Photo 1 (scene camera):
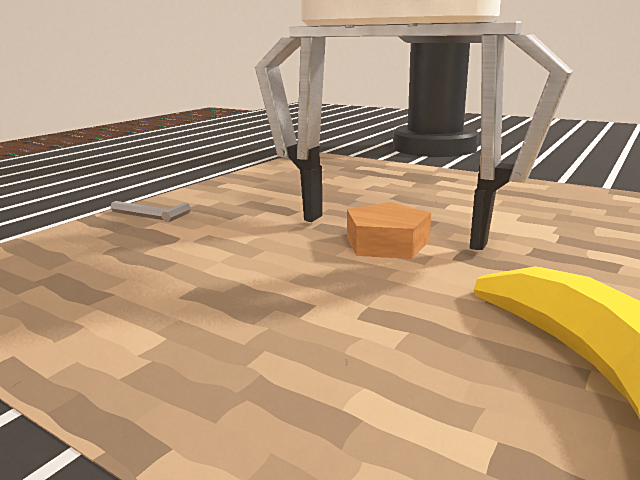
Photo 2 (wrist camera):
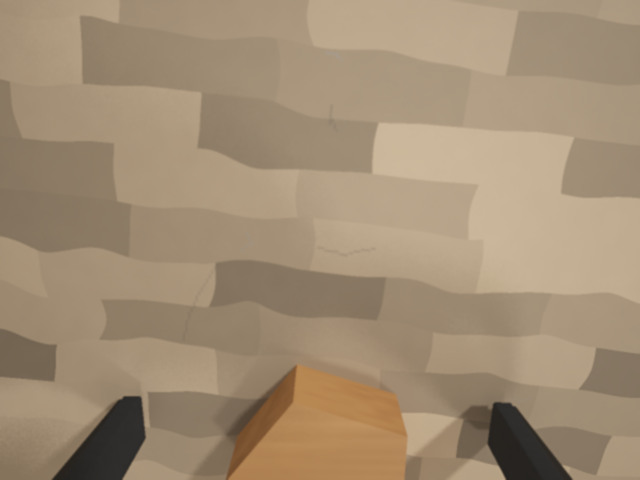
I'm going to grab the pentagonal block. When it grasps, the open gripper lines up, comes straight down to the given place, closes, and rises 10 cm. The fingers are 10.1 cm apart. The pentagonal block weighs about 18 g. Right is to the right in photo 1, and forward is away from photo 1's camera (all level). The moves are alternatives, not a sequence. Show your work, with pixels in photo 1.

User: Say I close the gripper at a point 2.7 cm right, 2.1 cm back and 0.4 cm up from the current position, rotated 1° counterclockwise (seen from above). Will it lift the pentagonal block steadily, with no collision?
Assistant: Open fingertips: (360, 222) and (534, 249)
Their height above the table: 0.9 cm
Way in: a finger hits the pentagonal block at (363, 206).
Answer: No.

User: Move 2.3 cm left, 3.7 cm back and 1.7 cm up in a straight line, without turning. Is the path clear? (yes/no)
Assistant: Path of the gripper's tip: (389, 231) to (355, 225)
Height above the table: 0.5 cm to 2.2 cm
Nothing is in the way.
Answer: yes
